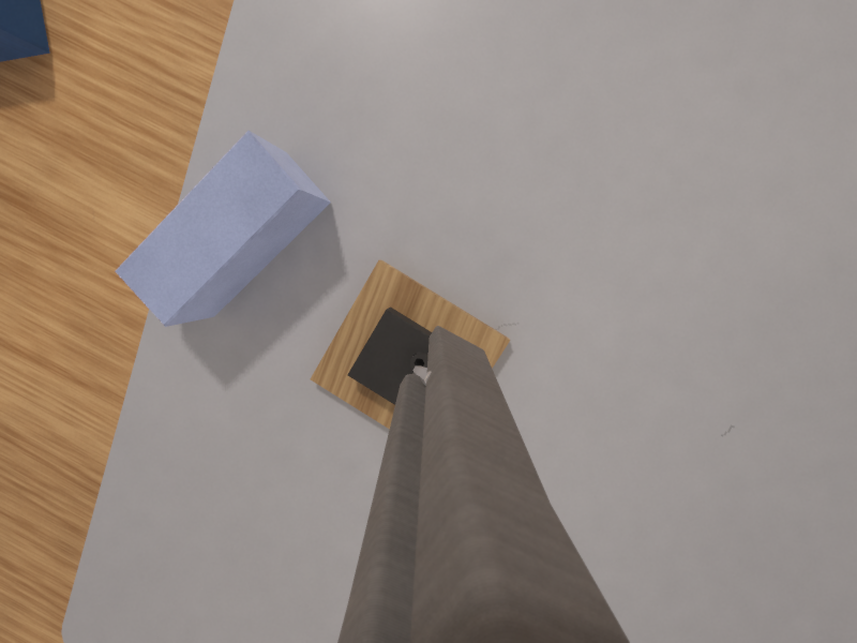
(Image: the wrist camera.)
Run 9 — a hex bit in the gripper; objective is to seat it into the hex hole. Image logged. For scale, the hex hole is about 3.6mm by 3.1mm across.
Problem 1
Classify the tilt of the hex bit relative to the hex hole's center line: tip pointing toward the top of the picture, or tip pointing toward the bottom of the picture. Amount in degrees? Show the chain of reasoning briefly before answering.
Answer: Tip at [417, 370]
30 mm back along its center line: [422, 373]
If it were straight, that would be at [402, 398]
The difference has a component of 24.3 px toward the top of the picture
At about 3.96 px/mm, that's 24.3 / 3.96 = 6.1 mm
Its tail end leans asin(6.1 / 30) = 12° that way, so its tip points toward the bottom of the picture
Final answer: 12° down
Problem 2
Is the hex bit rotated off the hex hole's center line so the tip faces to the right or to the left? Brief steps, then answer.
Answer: Tip at [417, 370]
30 mm back along its center line: [422, 373]
If it were straight, that would be at [402, 398]
The difference has a component of 19.3 px to the right
At about 4.03 px/mm, that's 19.3 / 4.03 = 4.8 mm
Its tail end leans asin(4.8 / 30) = 9° that way, so its tip points to the left
Final answer: left
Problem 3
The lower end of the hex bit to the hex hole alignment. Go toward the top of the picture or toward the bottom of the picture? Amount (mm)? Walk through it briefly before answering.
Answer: Tip at [417, 370], hex hole at [419, 363]
Gap along the axis ≈ 6.6 mm
Pushed straight in, it lands at [420, 366]
Its miss has a component of 2.6 px toward the bottom of the picture
Scale that way ≈ 3.03 px/mm
Offset = 2.6 / 3.03 = 0.9 mm
Final answer: 0.9 mm up
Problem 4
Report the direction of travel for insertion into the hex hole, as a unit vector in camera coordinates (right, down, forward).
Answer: [0.10, -0.12, 0.99]
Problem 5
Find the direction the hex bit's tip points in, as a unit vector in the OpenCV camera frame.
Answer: [-0.06, 0.08, 0.99]
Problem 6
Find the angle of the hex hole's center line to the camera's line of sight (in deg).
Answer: 14
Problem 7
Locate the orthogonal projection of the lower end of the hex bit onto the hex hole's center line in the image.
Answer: [416, 367]
